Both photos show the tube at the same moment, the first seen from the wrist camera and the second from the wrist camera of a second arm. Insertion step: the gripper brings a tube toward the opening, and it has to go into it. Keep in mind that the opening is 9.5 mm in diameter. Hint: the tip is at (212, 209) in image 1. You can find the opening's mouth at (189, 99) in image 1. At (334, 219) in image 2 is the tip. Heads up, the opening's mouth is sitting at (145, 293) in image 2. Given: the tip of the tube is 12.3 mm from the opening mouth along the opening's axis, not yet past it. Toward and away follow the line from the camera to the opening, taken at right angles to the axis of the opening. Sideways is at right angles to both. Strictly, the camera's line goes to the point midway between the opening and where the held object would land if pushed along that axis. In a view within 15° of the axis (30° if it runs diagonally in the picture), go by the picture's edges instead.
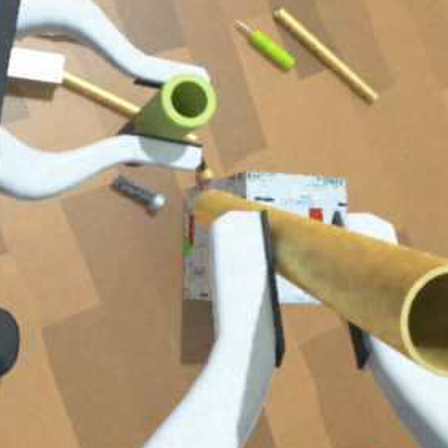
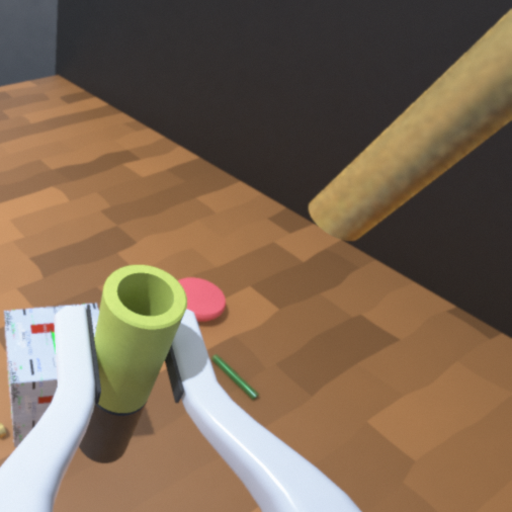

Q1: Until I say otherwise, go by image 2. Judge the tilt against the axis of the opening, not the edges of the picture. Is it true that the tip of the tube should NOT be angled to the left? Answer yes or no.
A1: yes

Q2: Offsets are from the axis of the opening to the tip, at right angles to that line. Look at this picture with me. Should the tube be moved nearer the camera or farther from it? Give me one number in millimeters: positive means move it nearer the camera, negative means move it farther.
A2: +19 mm

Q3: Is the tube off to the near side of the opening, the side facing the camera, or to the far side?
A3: far
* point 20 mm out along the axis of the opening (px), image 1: (216, 76)
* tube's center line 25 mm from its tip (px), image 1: (236, 220)
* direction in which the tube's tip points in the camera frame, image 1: [-0.08, 0.01, 1.00]
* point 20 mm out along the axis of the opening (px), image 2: (173, 199)
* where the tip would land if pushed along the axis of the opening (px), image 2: (299, 272)
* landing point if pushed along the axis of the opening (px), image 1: (195, 214)
